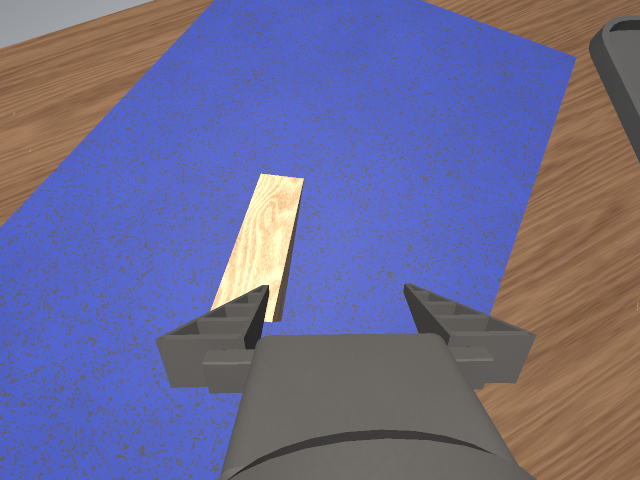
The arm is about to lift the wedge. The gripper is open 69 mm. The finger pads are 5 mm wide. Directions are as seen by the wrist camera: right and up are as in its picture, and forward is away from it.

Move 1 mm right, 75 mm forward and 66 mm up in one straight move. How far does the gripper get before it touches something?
About 73 mm
